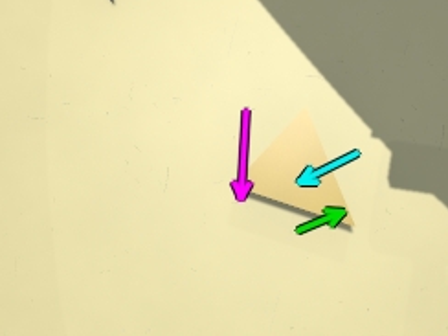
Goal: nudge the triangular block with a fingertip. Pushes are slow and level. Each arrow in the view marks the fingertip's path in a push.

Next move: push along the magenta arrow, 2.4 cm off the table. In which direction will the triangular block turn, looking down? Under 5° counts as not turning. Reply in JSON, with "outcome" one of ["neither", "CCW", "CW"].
{"outcome": "CCW"}
